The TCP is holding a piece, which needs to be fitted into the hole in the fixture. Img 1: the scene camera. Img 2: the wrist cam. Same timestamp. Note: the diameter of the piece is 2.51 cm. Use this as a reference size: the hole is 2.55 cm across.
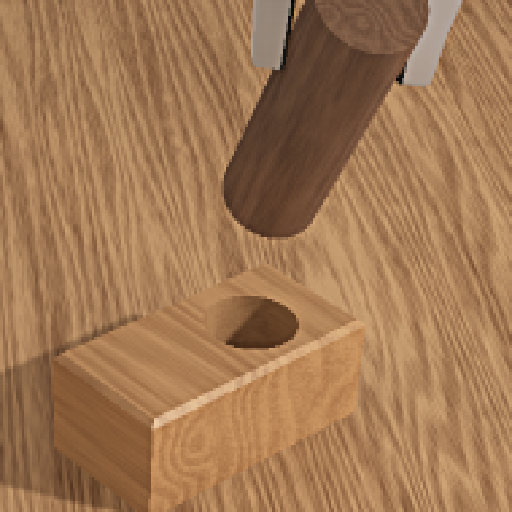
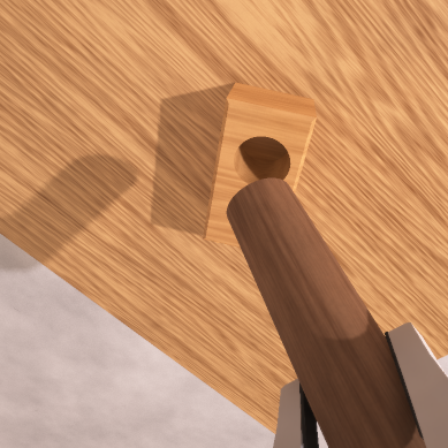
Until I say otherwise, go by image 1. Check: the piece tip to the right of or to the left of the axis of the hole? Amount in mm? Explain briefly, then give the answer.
Tip at (270, 193), hole at (250, 322)
Gap along the axis ≈ 38.0 mm
Pushed straight in, it lands at (260, 322)
Its miss has a component of 9.4 px to the right
Scale that way ≈ 3.78 px/mm
Offset = 9.4 / 3.78 = 2.5 mm
Answer: 2.5 mm right
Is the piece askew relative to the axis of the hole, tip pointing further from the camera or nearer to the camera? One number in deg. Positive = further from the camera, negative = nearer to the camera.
31
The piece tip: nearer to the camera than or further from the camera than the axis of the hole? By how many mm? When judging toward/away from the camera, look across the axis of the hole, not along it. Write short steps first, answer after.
Image 1: tip at (270, 193), hole at (250, 322)
Image 2: tip at (259, 203), hole at (261, 162)
Let g be the gap along the axis, d the offset away from image 1's camera, and s the offset to the right in image 1
s ≈ 2.5 mm
In image 1 it looks 32.0 mm out along the axis: 0.84 g + 0.54 d = 32.0
In image 2 it looks 14.6 mm out along the axis: 0.43 g - 0.68 d - 0.6 s = 14.6
Solving: g = 37.9 mm, d = 0.3 mm
Answer: 0.3 mm further
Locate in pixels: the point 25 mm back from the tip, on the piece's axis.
(298, 141)
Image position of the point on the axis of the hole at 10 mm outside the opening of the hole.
(253, 289)
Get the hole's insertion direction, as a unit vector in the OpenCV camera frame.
[-0.06, 0.72, 0.69]
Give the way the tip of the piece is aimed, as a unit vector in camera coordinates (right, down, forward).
[-0.24, 0.25, 0.94]
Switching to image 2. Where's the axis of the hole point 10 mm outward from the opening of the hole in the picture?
(260, 172)
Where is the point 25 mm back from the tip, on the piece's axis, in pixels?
(289, 260)
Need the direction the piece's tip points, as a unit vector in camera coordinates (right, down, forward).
[-0.35, -0.66, 0.67]
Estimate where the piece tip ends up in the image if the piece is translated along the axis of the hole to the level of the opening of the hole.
(266, 160)
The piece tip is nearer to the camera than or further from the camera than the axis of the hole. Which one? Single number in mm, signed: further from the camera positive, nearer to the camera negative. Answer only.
-1.8
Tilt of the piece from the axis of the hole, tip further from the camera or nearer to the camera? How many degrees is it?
16° nearer
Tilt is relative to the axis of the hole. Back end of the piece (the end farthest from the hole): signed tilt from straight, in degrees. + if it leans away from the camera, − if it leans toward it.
16°
